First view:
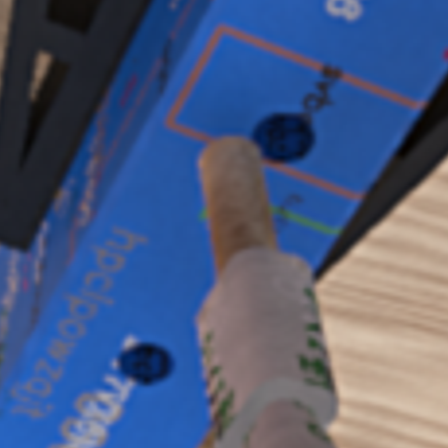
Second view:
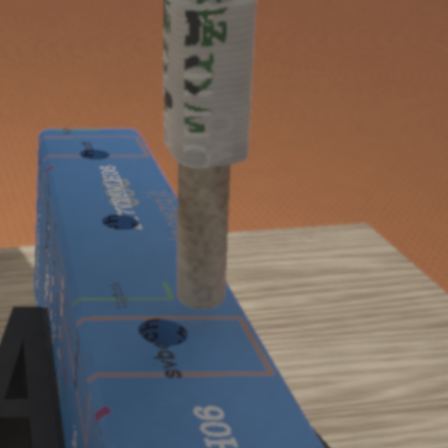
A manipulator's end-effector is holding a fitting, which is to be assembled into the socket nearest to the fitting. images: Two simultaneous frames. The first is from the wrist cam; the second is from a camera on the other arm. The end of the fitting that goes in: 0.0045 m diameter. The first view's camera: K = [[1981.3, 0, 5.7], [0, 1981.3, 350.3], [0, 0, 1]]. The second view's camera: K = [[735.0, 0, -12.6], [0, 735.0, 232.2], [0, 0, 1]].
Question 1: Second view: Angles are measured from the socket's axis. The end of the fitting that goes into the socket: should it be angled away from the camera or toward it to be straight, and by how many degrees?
Toward the camera, 4°
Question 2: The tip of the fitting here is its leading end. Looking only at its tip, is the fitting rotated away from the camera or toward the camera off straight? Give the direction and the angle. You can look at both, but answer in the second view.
Away from the camera, 4°
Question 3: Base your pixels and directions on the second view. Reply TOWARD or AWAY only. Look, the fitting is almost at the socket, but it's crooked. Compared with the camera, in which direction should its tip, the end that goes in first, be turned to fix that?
TOWARD
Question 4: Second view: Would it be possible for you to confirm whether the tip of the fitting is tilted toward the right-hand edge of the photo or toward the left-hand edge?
It is tilted toward the right-hand edge.
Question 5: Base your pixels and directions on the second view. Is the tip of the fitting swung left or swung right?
It's swung right.
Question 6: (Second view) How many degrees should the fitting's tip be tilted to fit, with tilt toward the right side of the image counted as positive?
-6°
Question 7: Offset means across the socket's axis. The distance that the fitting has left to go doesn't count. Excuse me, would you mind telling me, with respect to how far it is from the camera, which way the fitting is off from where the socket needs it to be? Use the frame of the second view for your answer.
Too far from the camera
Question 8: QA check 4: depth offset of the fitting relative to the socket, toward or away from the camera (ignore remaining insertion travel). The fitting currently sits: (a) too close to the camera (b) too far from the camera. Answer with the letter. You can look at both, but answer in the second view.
b
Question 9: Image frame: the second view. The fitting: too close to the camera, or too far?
Too far
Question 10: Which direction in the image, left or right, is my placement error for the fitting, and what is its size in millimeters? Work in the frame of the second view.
Right, 3.1 mm
